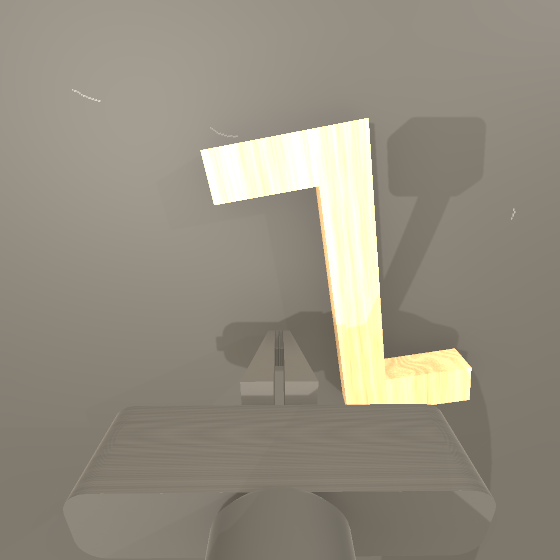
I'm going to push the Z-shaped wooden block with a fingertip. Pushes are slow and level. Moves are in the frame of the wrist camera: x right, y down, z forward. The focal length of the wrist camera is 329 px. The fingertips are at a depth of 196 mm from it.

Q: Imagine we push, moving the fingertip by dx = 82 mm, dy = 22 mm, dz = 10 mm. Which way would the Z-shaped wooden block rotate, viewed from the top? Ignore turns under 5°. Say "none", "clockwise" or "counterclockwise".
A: counterclockwise

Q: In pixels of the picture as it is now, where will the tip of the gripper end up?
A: (409, 371)

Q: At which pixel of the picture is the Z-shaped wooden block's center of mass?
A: (352, 287)

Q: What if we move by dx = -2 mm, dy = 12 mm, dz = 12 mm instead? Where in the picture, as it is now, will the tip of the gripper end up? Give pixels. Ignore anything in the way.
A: (275, 353)

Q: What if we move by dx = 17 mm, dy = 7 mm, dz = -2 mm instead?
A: (307, 350)

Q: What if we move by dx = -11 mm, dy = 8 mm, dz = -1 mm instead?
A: (260, 353)

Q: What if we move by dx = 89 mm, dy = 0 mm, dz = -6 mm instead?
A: (432, 340)

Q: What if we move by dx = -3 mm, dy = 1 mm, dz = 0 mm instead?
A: (273, 340)
